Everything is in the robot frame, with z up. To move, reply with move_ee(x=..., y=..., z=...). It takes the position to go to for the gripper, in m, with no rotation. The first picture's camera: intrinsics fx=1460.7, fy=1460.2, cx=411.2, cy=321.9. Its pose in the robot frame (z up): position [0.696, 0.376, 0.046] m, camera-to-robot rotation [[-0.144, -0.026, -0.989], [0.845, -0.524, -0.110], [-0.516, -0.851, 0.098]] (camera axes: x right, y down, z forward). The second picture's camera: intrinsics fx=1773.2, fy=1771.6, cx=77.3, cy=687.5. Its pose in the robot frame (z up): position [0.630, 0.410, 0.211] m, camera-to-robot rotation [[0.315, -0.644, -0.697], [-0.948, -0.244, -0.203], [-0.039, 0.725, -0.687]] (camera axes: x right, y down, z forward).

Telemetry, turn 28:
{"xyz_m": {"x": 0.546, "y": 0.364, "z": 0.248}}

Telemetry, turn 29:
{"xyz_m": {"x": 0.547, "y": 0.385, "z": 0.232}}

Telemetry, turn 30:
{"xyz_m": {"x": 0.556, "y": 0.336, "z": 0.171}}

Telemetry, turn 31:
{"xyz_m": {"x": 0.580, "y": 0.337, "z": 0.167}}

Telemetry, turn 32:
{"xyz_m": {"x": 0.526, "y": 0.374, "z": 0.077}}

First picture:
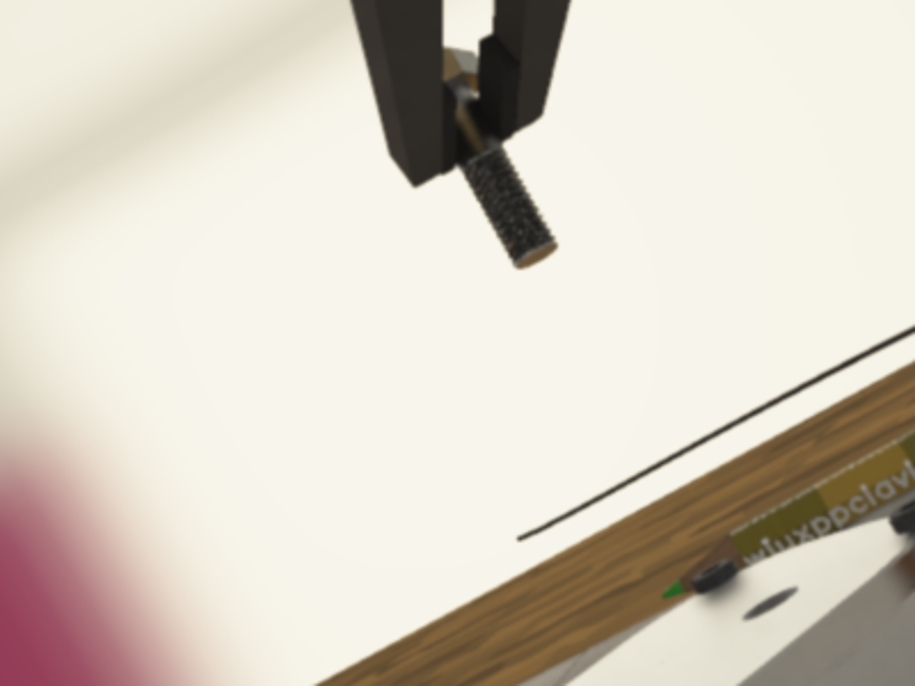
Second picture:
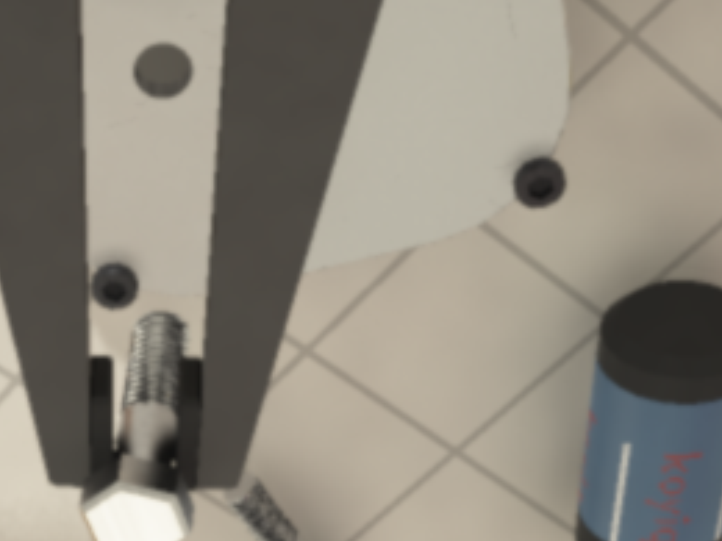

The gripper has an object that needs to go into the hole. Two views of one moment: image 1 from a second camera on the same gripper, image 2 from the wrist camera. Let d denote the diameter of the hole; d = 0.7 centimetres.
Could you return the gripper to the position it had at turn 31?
move_ee(x=0.580, y=0.337, z=0.167)

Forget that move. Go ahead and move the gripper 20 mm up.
move_ee(x=0.526, y=0.374, z=0.097)
